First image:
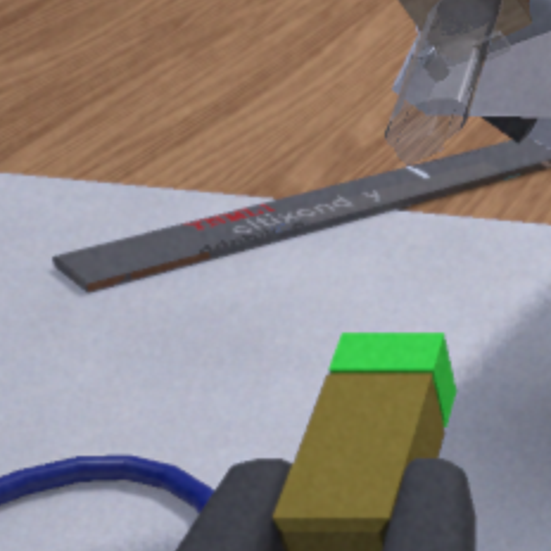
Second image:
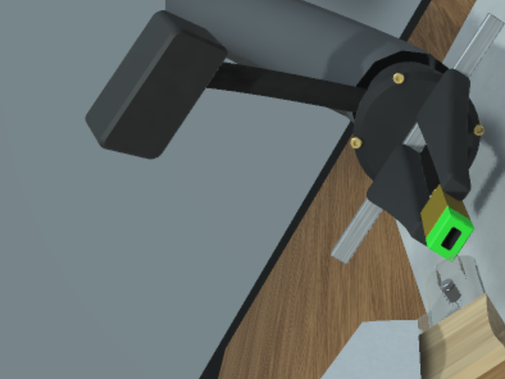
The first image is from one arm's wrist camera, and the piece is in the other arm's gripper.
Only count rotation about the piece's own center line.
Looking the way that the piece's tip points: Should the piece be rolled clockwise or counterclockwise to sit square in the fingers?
Clockwise
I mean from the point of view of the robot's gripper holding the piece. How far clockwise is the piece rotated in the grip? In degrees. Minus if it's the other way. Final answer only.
-32
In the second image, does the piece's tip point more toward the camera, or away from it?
Away
